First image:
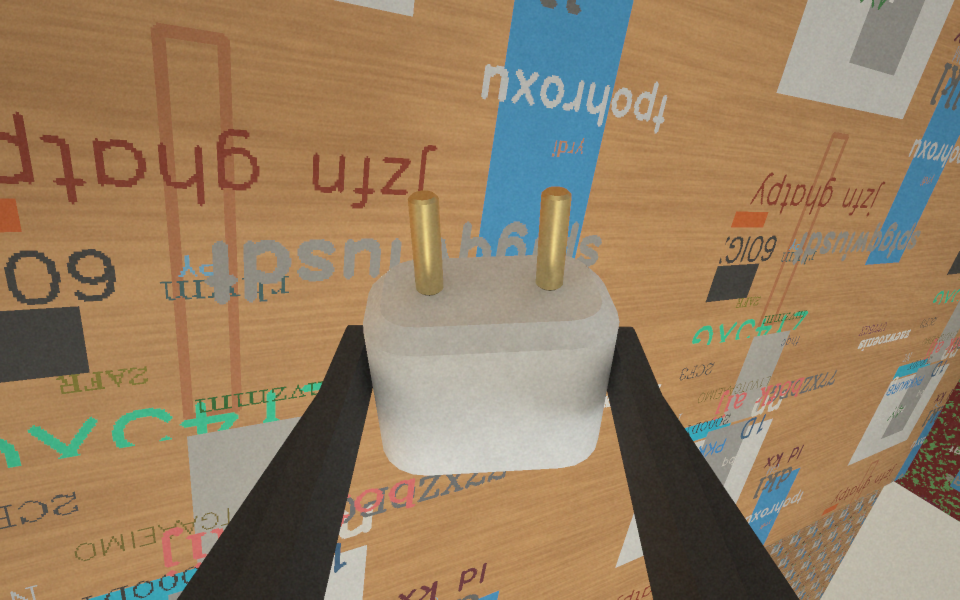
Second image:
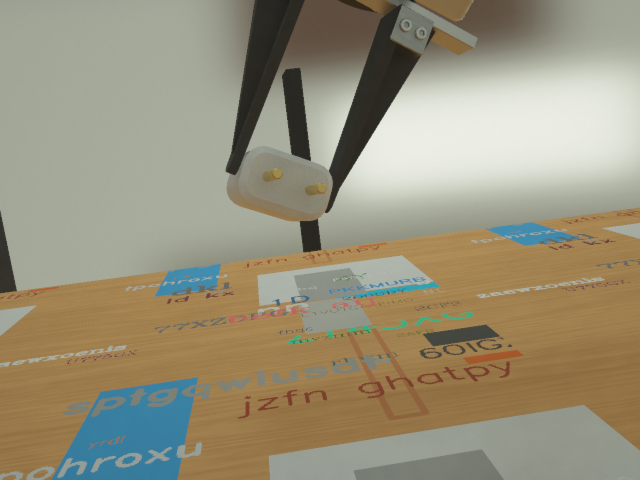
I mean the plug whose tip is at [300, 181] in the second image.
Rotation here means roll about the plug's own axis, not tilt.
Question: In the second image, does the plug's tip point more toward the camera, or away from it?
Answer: toward
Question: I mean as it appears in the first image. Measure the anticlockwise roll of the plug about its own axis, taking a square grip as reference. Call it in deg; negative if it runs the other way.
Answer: 4.6
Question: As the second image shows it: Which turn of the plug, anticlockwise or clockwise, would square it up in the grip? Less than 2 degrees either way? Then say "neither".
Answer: clockwise
